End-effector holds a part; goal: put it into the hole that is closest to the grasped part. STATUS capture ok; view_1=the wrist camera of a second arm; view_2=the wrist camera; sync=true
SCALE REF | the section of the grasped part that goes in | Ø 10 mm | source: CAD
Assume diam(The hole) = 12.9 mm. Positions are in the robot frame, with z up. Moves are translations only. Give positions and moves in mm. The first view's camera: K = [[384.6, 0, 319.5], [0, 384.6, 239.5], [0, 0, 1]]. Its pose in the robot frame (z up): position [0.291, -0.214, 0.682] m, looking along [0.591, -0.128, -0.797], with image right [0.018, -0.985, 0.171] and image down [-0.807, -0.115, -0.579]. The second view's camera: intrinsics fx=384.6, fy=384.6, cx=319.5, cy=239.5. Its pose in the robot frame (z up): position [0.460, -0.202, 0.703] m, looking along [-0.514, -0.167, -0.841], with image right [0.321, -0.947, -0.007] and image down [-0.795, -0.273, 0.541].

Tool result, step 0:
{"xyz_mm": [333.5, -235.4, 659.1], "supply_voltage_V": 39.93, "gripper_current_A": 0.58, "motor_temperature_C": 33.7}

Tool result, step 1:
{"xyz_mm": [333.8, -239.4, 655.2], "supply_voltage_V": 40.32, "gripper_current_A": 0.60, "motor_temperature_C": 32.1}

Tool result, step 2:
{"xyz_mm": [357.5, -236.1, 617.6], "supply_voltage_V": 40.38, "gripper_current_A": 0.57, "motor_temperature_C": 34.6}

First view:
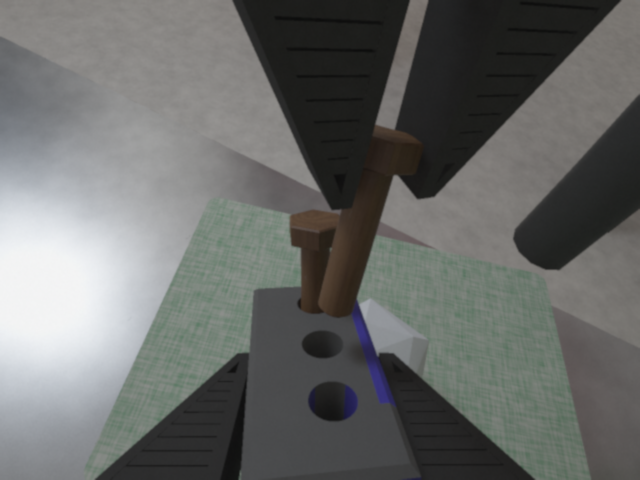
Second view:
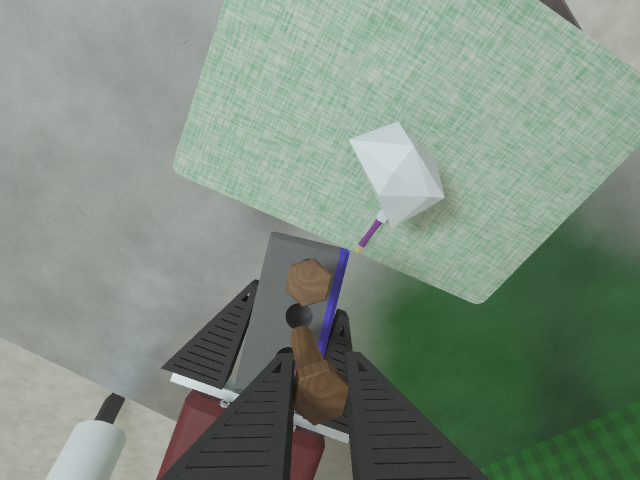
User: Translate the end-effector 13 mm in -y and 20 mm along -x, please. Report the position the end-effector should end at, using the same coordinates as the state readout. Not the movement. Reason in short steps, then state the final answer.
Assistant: Now at [357.5, -236.1, 617.6]
Move by [-20.0, -13.0, 0.0]
x: 357.5 - 20.0 = 337.5
y: -236.1 - 13.0 = -249.1
z: 617.6 + 0.0 = 617.6
So: [337.5, -249.1, 617.6]
